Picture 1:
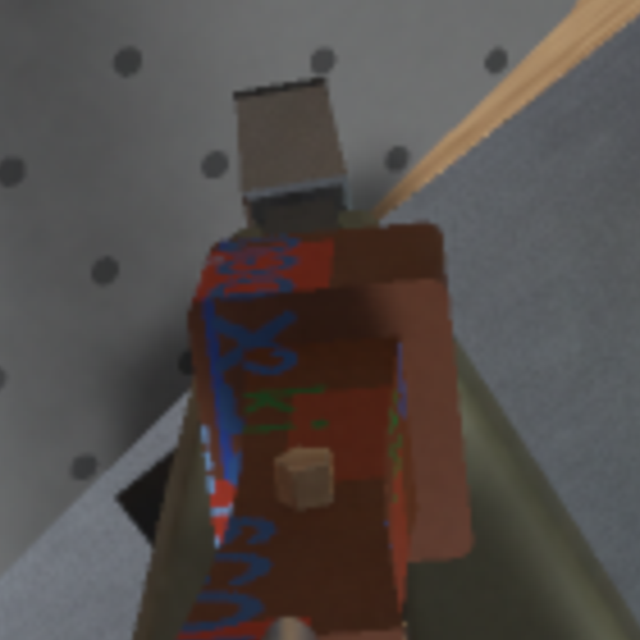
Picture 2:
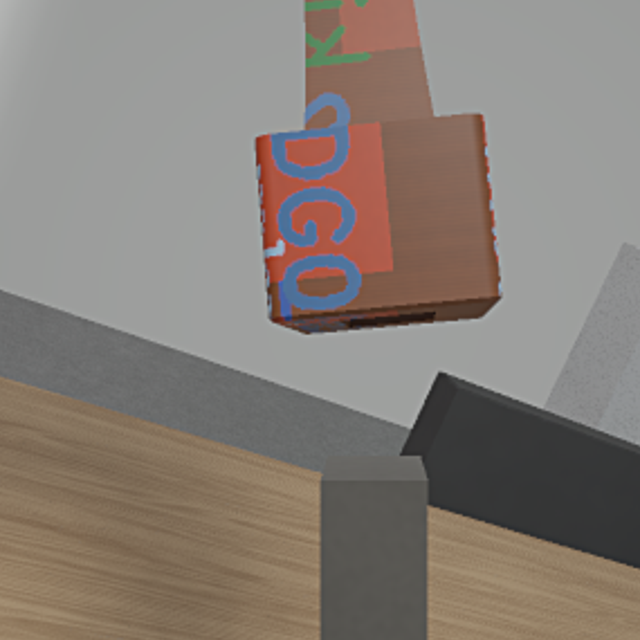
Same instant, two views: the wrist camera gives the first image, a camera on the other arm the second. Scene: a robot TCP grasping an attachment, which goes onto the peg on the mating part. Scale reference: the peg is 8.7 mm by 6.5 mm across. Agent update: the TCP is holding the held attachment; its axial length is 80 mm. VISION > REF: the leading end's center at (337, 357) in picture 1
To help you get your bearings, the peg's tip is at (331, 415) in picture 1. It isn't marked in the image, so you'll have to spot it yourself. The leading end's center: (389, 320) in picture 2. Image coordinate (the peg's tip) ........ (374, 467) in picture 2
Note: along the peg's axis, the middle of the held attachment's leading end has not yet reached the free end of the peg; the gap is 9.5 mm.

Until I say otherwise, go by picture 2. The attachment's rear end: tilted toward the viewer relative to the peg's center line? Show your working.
Leading end at (389, 320)
20 mm back along its center line: (366, 64)
If it were straight, that would be at (389, 56)
The difference has a component of 6.1 px away from the viewer
At about 3.74 px/mm, that's 6.1 / 3.74 = 1.6 mm
Its rear end leans asin(1.6 / 20) = 5° that way, so its leading end points toward the viewer
=> No
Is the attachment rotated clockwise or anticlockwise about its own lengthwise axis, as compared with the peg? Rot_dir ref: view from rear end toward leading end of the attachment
Clockwise
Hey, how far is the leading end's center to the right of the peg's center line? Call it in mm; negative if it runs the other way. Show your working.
Leading end at (389, 320), peg at (374, 467)
Gap along the axis ≈ 9.5 mm
Pushed straight on, it lands at (389, 445)
Its miss has a component of 15.3 px to the right
Scale that way ≈ 14.13 px/mm
Offset = 15.3 / 14.13 = 1.1 mm
=> 1.1
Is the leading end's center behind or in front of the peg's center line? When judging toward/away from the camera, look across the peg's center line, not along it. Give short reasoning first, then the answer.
Picture 2: leading end at (389, 320), peg at (374, 467)
Picture 1: leading end at (337, 357), peg at (331, 415)
Let g be the gap along the axis, d the offset away from picture 2's camera, and s the offset to the right in picture 2
s ≈ 1.1 mm
In picture 2 it looks 11.0 mm out along the axis: 0.98 g + 0.18 d = 11.0
In picture 1 it looks -3.8 mm out along the axis: 0.44 g - 0.9 d - 0.01 s = -3.8
Solving: g = 9.6 mm, d = 8.9 mm
=> Behind
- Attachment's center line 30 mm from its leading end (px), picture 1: (319, 564)
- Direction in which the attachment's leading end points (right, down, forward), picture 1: [0.06, -0.21, 0.98]
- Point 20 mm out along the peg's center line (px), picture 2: (374, 162)
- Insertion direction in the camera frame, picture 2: [0.00, 1.00, 0.01]
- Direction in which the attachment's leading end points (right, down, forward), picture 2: [0.09, 0.99, -0.08]
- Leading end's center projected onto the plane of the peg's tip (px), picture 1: (327, 303)
